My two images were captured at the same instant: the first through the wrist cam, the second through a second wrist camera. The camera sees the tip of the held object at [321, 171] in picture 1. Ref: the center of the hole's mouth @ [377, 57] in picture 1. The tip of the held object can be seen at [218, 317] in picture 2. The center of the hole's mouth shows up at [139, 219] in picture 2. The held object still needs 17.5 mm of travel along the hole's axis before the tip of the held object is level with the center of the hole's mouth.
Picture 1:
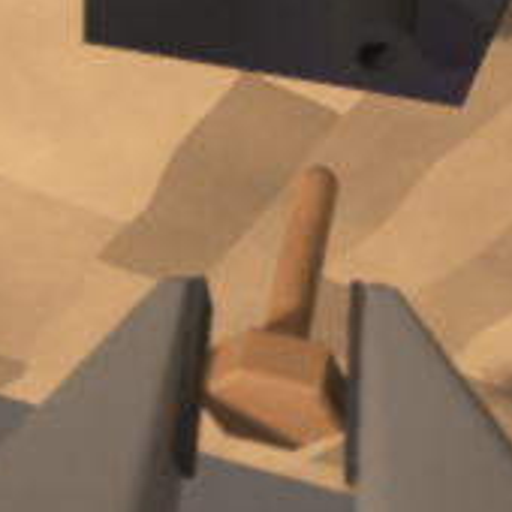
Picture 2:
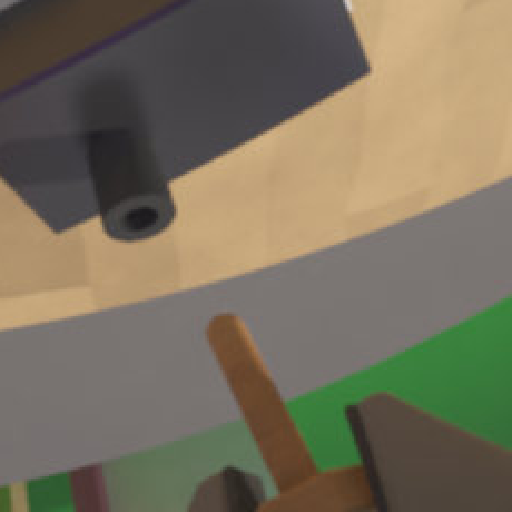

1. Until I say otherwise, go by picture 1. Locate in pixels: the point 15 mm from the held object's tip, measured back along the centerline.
[295, 291]

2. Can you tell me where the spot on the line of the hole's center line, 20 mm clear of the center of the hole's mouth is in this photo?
[373, 198]

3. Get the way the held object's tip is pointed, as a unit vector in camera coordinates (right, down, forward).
[0.17, -0.76, 0.63]

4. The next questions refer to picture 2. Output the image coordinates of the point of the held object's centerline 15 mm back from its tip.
[273, 429]

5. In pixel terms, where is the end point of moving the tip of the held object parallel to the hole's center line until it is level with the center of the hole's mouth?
[179, 199]

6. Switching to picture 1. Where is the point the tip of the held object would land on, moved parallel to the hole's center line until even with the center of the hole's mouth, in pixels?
[329, 49]

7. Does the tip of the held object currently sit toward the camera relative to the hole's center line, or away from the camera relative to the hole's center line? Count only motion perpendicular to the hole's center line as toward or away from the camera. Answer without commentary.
Toward

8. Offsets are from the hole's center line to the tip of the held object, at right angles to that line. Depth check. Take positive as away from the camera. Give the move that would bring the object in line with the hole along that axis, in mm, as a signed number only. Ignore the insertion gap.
+0.9

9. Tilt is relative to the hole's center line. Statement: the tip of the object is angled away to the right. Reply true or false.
true

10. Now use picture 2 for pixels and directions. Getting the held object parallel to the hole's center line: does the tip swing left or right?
Right

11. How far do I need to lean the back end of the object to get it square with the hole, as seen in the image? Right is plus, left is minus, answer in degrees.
-7°
